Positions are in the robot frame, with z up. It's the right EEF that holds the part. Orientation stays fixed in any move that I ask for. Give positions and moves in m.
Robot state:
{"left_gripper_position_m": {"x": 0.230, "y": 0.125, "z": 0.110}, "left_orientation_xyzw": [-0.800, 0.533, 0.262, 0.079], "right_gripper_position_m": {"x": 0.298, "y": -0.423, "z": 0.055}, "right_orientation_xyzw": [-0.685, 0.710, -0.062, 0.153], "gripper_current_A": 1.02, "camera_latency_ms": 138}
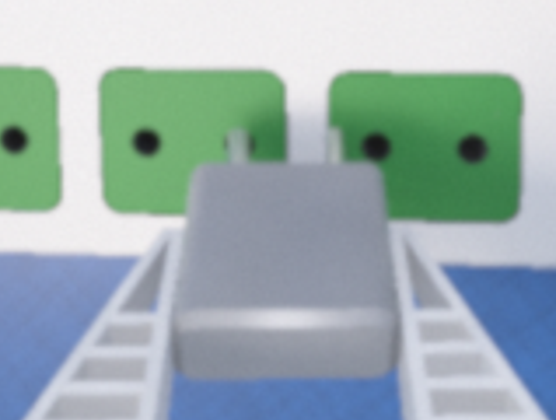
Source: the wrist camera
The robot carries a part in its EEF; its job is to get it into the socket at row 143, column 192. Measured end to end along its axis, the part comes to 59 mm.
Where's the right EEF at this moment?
{"x": 0.298, "y": -0.423, "z": 0.055}
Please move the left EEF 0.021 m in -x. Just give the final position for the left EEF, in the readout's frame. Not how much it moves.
{"x": 0.209, "y": 0.125, "z": 0.110}
